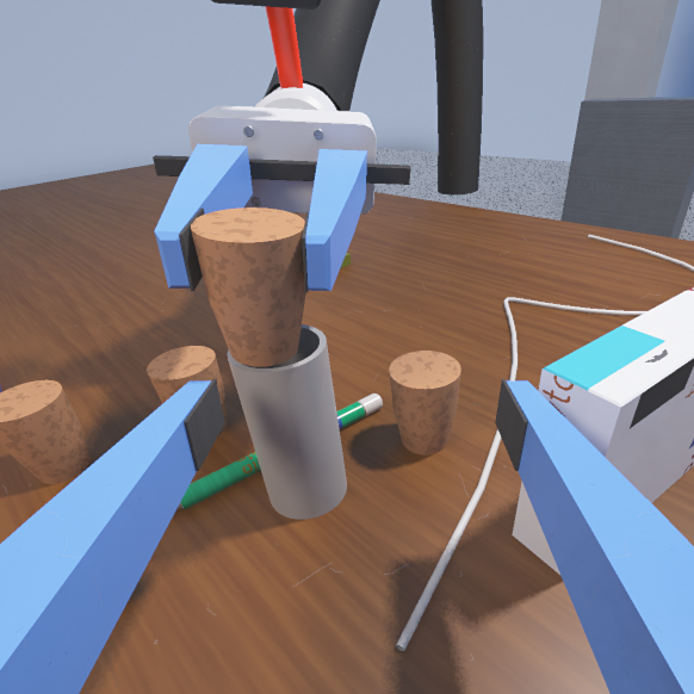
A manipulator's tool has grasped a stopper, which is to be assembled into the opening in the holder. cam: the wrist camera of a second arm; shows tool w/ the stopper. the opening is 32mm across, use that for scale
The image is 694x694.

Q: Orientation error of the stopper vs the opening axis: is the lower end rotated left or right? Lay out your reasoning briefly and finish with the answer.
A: Lower end at [264, 348]
30 mm back along its center line: [254, 268]
If it were straight, that would be at [245, 267]
The difference has a component of 9.1 px right
At about 3.18 px/mm, that's 9.1 / 3.18 = 2.9 mm
Its tail end leans asin(2.9 / 30) = 6° that way, so its lower end points left
Final answer: Left
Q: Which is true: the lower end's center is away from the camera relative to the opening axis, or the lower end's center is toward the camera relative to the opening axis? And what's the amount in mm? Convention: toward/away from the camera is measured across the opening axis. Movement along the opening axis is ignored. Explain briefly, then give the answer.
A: Lower end at [264, 348], opening at [277, 345]
Gap along the axis ≈ 2.6 mm
Pushed straight in, it lands at [266, 354]
Its miss has a component of 6.3 px toward the camera
Scale that way ≈ 1.28 px/mm
Offset = 6.3 / 1.28 = 4.9 mm
Final answer: 4.9 mm toward
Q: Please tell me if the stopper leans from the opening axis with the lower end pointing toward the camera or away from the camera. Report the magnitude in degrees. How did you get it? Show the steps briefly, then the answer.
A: If it were straight, the stopper would be seen about 62° from end-on
It's seen about 59° from end-on
Its tail end leans 62 - 59 = 3° toward the camera, so its lower end points away from the camera
Final answer: 3° away
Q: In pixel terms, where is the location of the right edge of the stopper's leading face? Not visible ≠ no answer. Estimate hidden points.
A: [297, 344]
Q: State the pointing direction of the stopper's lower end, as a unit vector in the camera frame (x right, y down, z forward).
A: [-0.05, 0.79, 0.61]
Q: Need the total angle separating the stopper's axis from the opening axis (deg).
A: 7
